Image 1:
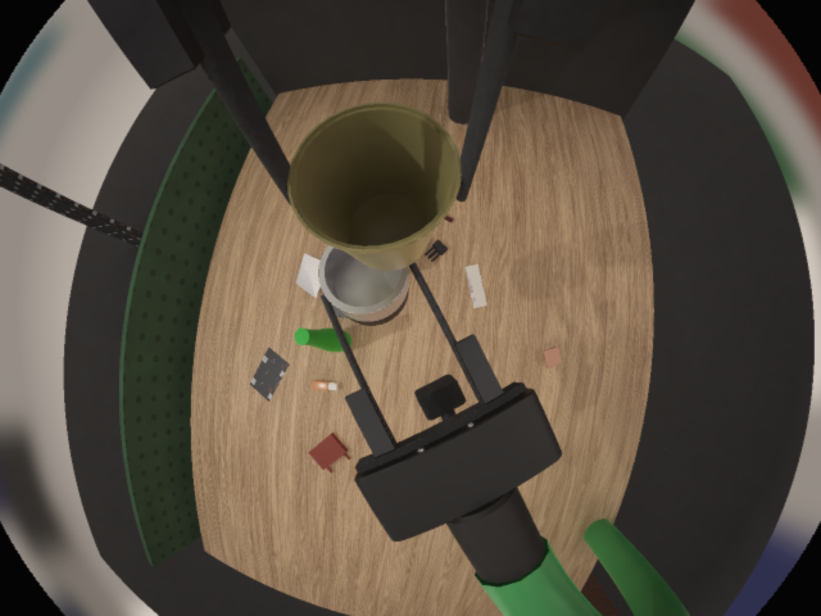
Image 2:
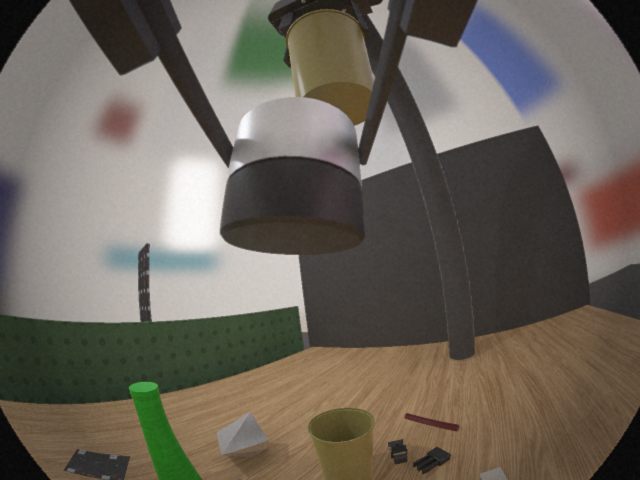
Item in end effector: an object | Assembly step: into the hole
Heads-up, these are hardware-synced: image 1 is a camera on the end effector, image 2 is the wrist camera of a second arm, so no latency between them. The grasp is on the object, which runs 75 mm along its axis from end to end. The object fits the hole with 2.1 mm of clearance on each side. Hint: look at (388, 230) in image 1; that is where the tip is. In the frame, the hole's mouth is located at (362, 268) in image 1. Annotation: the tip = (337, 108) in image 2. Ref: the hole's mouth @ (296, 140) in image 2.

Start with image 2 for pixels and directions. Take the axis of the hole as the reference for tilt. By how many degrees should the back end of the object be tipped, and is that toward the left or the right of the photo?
5°, toward the right.
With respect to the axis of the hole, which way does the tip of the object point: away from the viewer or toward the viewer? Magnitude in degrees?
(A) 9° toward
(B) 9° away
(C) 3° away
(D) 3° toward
B
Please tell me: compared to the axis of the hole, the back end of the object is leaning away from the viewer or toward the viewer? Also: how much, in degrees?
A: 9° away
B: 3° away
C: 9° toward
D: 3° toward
C
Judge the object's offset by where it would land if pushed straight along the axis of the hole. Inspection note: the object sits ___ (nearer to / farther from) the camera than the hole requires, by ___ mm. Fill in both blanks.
Farther from, 3.2 mm
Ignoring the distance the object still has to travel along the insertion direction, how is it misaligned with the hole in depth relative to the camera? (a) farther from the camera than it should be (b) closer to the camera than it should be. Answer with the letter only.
a
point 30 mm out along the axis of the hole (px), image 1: (354, 250)
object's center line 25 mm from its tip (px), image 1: (384, 215)
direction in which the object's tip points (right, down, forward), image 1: [0.00, 0.03, 1.00]
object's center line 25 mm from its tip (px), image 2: (333, 80)
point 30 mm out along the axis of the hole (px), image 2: (299, 103)
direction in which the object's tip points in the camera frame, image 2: [0.09, 0.99, -0.07]
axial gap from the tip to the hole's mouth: 28.6 mm
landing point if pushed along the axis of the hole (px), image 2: (340, 144)
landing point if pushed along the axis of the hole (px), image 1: (391, 249)
